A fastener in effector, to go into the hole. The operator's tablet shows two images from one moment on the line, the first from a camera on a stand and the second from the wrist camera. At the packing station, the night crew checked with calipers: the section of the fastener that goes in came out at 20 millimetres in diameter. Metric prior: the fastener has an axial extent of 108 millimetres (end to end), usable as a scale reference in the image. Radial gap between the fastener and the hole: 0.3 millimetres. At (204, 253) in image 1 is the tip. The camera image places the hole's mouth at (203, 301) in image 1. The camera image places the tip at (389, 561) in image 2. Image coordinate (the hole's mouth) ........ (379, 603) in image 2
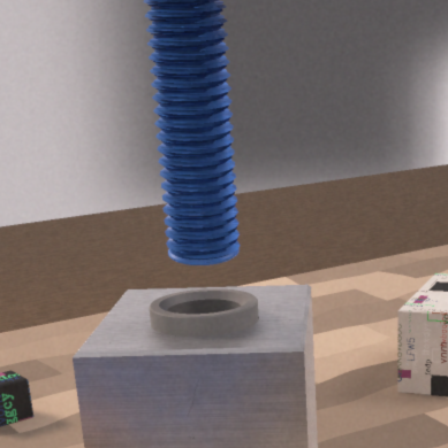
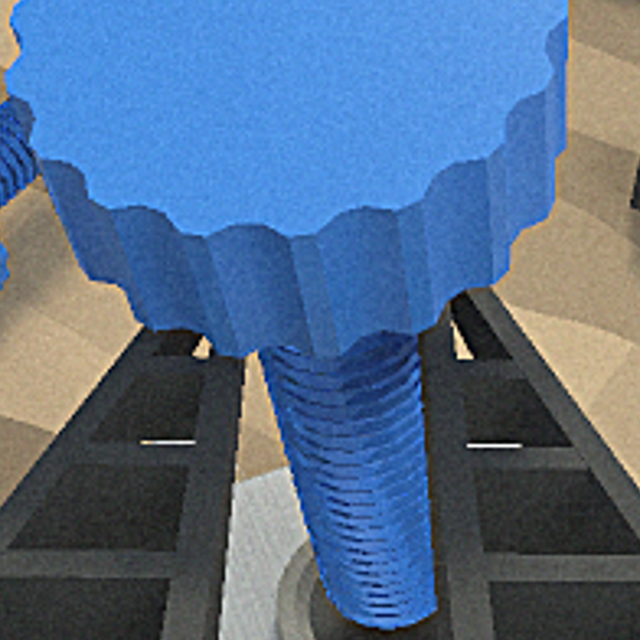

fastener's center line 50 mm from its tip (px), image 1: (189, 61)
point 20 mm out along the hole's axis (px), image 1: (197, 229)
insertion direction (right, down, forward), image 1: [0.03, 0.93, 0.37]
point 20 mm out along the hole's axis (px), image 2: (384, 531)
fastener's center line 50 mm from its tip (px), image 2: (353, 371)
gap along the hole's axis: 13.4 mm
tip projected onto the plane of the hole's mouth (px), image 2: (386, 608)
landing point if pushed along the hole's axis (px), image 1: (207, 301)
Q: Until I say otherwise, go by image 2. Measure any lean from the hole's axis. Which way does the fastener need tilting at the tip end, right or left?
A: Left
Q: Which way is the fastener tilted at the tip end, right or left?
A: Right
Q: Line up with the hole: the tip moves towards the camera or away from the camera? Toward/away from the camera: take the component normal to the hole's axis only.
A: away
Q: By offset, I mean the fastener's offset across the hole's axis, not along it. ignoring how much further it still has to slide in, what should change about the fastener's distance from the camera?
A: make it farther
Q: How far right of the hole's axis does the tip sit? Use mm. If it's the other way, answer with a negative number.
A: 1.1
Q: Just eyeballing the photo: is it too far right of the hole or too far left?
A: It's too far right.
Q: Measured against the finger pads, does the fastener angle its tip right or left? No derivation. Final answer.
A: right
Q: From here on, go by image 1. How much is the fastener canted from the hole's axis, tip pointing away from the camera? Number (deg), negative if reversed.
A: 8
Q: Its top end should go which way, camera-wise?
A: Away from the camera.
